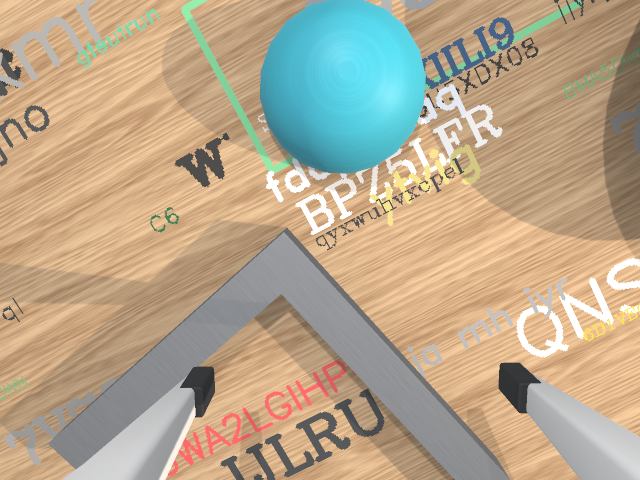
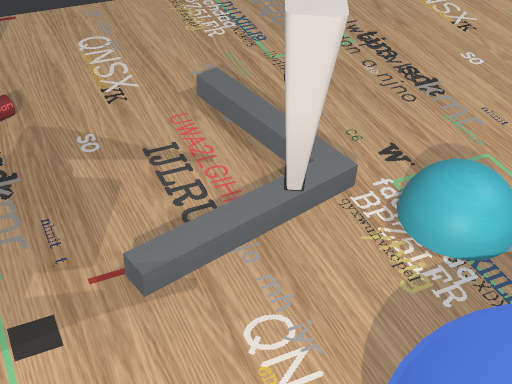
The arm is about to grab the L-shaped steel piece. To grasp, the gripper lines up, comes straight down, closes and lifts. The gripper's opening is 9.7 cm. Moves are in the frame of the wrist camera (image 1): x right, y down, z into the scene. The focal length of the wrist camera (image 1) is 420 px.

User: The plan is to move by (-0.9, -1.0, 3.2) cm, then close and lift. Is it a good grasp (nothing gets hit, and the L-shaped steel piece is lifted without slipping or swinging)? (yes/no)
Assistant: no

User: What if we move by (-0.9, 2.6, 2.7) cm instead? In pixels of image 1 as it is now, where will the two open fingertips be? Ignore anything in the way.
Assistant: (209, 420) and (448, 417)

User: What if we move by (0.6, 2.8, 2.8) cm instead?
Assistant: (245, 425) and (483, 422)

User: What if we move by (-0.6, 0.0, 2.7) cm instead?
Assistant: (215, 357) and (454, 354)

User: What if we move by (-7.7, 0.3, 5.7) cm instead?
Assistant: (83, 345) and (286, 343)

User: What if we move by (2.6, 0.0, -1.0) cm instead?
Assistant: (289, 390) and (593, 386)

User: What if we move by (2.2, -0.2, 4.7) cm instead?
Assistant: (289, 341) and (503, 338)

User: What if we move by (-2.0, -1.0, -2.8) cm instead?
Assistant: (117, 375) and (470, 371)
